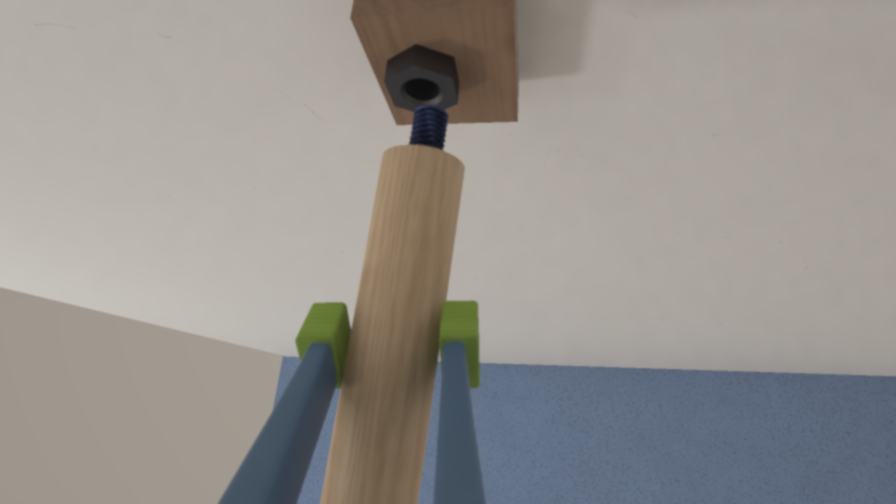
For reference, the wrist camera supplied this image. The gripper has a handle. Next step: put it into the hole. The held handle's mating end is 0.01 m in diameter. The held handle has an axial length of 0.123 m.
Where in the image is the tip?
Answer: (431, 113)

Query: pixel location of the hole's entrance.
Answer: (421, 92)

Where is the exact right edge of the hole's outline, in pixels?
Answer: (439, 95)

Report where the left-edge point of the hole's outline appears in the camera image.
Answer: (404, 90)

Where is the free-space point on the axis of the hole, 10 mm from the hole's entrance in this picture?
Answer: (418, 120)

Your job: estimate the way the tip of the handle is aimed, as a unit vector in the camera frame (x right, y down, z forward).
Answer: [0.14, -0.97, 0.22]

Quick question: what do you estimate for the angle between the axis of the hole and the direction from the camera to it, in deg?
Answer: 52 degrees

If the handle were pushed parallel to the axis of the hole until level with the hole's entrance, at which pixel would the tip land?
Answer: (435, 77)

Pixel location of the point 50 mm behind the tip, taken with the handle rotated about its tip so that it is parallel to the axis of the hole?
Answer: (413, 286)

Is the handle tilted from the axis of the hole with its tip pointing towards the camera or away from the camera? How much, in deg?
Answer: Towards, 7 degrees

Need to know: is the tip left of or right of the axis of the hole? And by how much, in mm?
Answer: Right, 3 mm

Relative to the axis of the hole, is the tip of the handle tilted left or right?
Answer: Right

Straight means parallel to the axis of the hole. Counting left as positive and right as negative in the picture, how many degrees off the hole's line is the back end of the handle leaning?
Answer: 3°

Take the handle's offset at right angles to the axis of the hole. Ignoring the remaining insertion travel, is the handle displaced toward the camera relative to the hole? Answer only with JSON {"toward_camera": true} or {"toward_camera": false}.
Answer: {"toward_camera": true}

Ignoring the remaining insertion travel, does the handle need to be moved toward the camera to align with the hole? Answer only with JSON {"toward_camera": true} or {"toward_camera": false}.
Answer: {"toward_camera": false}

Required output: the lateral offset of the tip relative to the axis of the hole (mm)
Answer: 8 mm
